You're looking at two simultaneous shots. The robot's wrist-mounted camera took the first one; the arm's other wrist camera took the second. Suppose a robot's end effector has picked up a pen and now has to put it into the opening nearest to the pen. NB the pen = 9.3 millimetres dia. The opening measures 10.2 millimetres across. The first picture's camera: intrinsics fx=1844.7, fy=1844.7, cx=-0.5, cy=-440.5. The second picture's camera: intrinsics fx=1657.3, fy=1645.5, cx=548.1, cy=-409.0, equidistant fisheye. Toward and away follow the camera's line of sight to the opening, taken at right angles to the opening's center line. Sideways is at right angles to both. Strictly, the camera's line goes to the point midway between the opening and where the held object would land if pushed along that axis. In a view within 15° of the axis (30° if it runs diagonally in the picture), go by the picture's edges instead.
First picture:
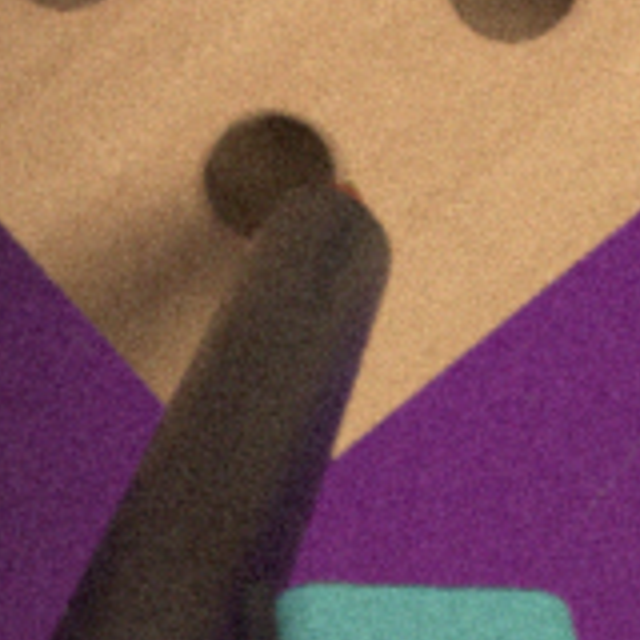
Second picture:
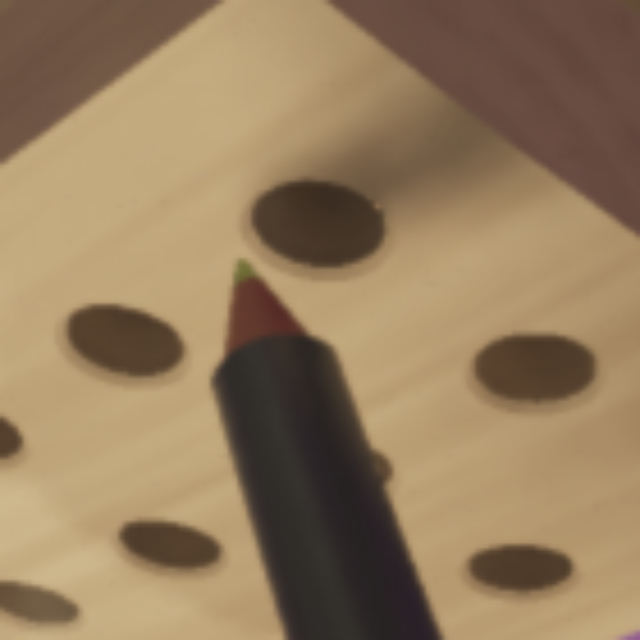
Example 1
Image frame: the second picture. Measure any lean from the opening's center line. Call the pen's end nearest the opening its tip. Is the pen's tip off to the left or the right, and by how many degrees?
The left, 20°
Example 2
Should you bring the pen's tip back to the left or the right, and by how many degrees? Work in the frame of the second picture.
The right, 20°
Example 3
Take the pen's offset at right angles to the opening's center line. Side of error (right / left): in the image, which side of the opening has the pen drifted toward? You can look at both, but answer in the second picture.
Left
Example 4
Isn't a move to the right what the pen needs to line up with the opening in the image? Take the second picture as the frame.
Yes
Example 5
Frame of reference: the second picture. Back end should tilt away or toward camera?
away
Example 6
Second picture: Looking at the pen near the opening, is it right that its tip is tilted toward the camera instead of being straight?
No
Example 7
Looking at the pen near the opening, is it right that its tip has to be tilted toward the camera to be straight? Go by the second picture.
Yes
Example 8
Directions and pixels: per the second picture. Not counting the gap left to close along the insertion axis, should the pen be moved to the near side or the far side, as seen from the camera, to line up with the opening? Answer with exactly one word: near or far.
near
